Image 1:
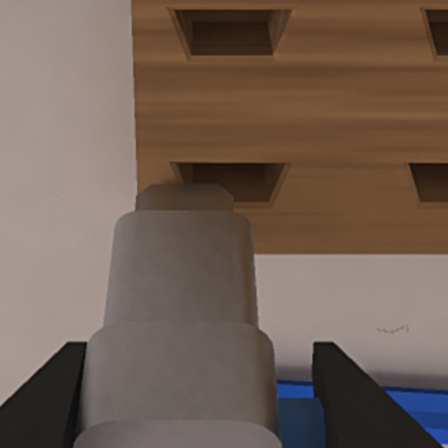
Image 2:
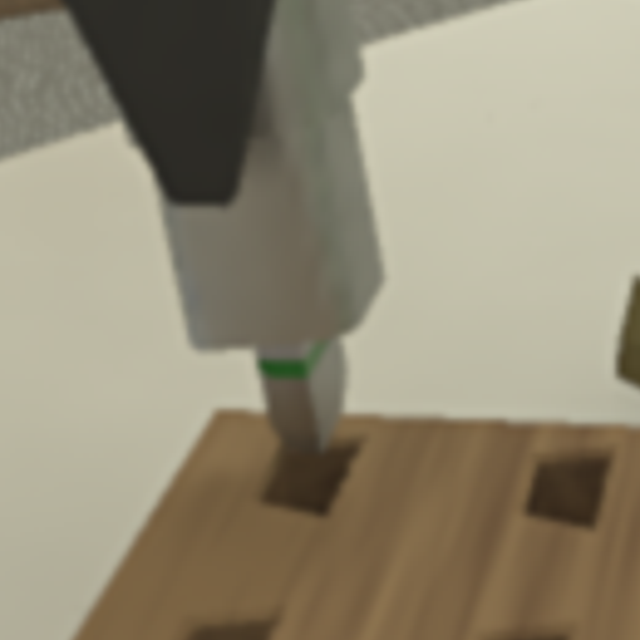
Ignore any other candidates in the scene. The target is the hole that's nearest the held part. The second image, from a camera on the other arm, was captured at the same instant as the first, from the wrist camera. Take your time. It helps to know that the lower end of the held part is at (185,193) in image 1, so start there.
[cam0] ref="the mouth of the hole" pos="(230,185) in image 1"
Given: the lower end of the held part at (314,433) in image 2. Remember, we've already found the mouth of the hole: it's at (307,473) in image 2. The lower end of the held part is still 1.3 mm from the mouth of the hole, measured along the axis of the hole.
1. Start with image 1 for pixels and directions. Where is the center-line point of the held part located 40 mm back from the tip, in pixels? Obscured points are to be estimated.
(180,380)
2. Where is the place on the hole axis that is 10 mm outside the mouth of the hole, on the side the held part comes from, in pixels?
(232,217)
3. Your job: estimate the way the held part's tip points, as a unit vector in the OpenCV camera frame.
[0.00, -0.52, 0.85]
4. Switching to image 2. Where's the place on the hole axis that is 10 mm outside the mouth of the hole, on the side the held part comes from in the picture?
(301,392)
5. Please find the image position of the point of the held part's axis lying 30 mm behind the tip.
(265,191)
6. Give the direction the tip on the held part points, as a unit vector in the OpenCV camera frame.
[0.18, 0.89, 0.42]
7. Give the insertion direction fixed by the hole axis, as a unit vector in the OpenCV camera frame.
[0.05, 0.89, 0.46]
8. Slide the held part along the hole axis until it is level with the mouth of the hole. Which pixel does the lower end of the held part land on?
(314,442)
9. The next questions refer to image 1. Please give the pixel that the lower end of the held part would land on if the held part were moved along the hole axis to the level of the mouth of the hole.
(185,189)
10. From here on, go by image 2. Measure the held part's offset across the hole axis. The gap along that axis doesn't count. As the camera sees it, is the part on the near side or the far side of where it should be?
the far side
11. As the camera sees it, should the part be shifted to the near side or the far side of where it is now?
the near side
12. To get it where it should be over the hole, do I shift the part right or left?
left
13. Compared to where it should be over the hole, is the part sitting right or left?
right
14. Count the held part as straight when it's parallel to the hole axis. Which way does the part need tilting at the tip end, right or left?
Left
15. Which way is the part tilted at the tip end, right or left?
Right
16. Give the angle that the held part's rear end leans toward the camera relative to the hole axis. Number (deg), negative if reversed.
-1.9
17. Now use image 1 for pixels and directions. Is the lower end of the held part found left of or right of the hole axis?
left
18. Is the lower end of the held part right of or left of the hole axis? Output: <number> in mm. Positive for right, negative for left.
-8.2
